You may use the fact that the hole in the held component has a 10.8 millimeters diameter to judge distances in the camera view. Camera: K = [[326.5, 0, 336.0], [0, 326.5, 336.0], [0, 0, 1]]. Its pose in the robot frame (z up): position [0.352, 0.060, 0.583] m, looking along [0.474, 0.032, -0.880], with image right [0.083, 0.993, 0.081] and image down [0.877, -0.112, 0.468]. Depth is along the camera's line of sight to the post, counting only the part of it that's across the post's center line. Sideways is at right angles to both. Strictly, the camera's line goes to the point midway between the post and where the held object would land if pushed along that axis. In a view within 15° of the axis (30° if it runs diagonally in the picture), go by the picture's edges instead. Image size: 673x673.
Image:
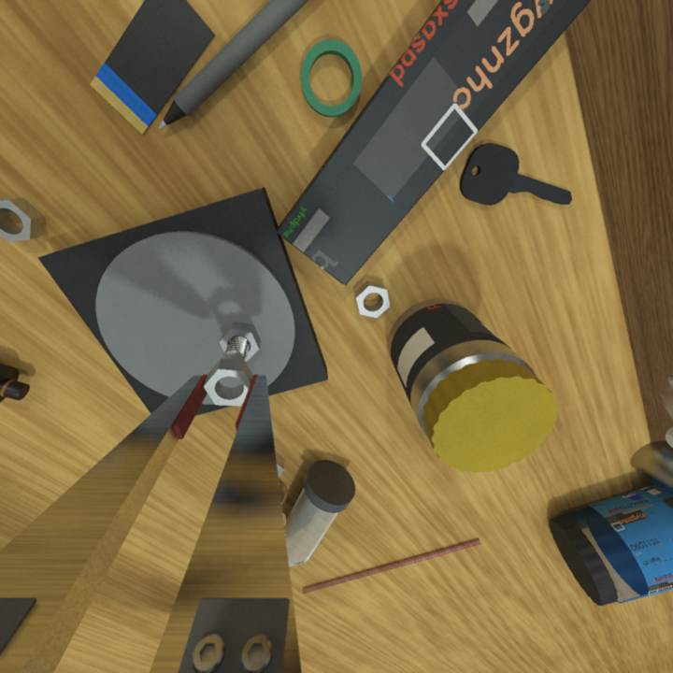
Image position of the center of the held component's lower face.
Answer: x=231, y=376
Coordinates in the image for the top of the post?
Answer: x=233, y=360
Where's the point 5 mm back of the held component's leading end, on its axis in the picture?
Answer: x=230, y=383
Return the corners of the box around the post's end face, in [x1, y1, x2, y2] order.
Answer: [222, 351, 244, 369]
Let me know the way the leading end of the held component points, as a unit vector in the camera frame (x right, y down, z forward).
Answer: [-0.20, -0.43, 0.88]
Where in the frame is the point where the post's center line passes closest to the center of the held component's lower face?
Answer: x=227, y=376
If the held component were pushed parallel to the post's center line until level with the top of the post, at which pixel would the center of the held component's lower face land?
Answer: x=237, y=360
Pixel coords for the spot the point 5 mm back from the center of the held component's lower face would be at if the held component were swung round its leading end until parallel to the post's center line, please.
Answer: x=228, y=383
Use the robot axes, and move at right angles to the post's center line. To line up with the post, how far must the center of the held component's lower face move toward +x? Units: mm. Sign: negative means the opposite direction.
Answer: 0.0
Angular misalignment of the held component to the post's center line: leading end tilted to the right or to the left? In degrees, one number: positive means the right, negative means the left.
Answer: -5
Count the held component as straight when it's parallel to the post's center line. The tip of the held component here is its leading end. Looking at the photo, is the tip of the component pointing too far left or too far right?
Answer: It's pointing too far left.
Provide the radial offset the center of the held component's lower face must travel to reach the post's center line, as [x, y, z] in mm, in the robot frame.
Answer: [0.0, -1.5, 0.0]
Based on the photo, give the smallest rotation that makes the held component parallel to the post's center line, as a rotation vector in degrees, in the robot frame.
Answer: [7, 2, 0]
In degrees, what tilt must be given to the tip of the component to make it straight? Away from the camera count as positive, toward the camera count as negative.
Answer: -5°
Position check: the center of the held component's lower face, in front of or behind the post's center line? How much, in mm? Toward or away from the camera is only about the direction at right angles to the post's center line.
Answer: 0.7 mm in front
